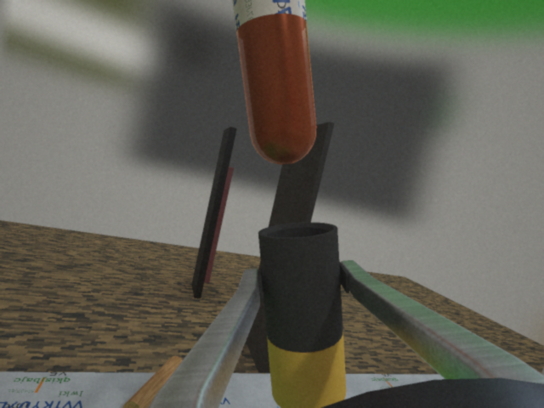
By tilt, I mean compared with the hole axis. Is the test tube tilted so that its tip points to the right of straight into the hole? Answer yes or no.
yes

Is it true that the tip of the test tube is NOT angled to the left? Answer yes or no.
yes

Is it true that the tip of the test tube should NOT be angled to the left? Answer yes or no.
no

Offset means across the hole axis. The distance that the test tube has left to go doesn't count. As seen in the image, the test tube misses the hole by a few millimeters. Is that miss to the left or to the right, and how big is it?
To the left, 2.6 mm

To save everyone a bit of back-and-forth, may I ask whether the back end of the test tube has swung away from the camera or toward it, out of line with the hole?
Toward
